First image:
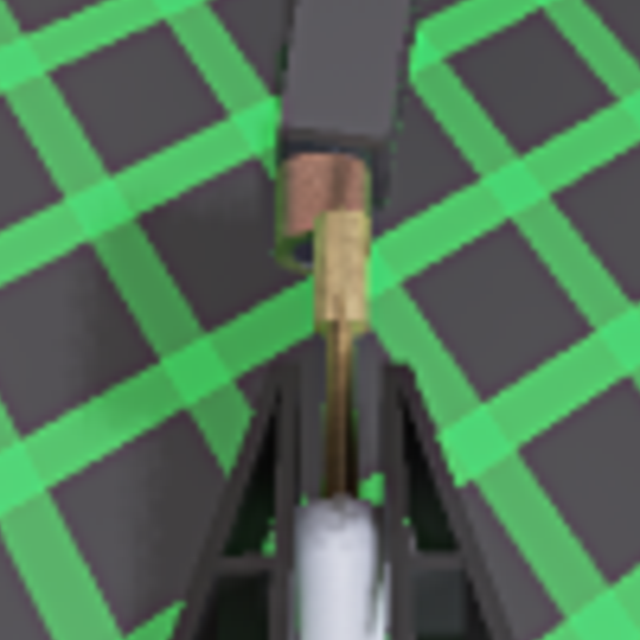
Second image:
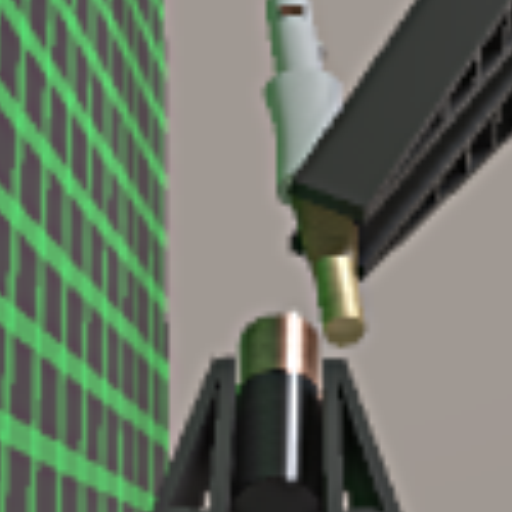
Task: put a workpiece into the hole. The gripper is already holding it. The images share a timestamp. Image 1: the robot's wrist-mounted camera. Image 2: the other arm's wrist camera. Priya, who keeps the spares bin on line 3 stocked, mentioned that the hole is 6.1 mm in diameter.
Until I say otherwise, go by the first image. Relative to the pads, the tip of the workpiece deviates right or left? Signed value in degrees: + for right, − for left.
0
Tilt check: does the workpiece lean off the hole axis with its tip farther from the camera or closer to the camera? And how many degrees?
6 deg closer
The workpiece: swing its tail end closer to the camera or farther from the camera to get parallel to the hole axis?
closer
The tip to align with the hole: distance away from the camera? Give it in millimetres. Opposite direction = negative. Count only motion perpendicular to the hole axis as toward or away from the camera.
8.0
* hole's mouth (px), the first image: x=322, y=253
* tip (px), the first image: x=340, y=219
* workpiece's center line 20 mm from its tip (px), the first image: x=340, y=428
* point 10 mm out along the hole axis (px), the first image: x=322, y=347
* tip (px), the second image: x=344, y=331
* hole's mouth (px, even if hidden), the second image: x=279, y=344
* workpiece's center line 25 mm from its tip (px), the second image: x=321, y=200
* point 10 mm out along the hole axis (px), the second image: x=280, y=286
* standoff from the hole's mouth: 0.4 mm
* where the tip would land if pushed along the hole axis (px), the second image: x=344, y=334
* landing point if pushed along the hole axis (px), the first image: x=340, y=215
